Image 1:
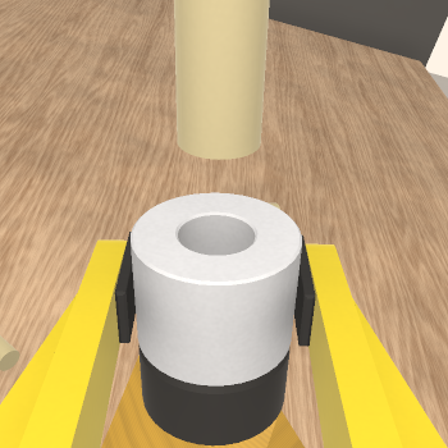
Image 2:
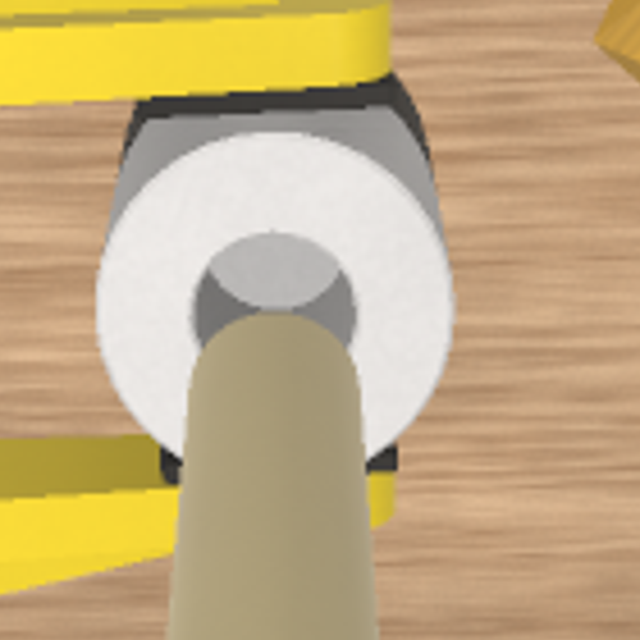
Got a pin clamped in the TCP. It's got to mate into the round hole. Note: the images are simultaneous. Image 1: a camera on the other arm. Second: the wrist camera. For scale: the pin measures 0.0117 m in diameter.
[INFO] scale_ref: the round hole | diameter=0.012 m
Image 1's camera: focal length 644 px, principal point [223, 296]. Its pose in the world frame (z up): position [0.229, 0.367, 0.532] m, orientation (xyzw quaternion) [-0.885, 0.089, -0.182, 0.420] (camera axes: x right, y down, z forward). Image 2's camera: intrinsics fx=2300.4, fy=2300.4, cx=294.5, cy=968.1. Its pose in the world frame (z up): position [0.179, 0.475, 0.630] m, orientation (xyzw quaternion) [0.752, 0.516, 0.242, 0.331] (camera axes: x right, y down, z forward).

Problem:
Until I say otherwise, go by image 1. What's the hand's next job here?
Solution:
It's lined up and straight, so guide it straight in.
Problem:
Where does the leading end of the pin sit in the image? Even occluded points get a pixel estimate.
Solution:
[219, 141]
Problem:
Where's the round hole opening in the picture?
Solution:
[216, 232]
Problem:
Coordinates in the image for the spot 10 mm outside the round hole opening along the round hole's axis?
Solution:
[217, 173]
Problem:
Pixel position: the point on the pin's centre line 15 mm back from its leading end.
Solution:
[221, 29]
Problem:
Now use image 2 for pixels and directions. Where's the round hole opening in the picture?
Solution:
[274, 318]
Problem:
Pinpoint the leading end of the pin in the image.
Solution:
[274, 396]
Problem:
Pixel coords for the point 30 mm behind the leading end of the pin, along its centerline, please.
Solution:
[273, 593]
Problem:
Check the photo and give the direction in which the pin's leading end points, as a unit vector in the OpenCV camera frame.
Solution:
[0.00, -0.58, 0.82]
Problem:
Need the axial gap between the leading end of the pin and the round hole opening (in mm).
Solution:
15 mm
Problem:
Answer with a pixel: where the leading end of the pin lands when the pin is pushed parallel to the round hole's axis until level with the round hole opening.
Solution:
[275, 319]
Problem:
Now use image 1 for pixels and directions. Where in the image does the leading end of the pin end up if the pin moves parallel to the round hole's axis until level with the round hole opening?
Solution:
[217, 232]
